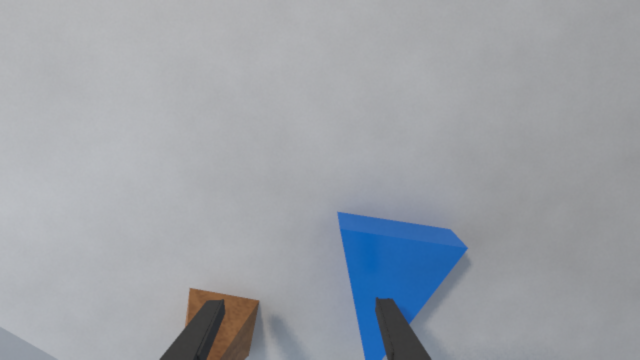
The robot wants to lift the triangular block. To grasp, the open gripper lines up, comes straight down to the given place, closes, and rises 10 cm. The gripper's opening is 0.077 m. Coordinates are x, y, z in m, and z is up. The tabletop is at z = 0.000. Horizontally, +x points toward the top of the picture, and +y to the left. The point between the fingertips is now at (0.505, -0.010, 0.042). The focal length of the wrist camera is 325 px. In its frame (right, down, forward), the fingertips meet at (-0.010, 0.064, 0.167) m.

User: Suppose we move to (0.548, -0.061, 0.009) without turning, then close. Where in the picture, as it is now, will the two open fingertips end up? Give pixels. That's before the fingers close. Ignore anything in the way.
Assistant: (324, 205) and (458, 203)

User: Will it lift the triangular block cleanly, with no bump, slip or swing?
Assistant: No
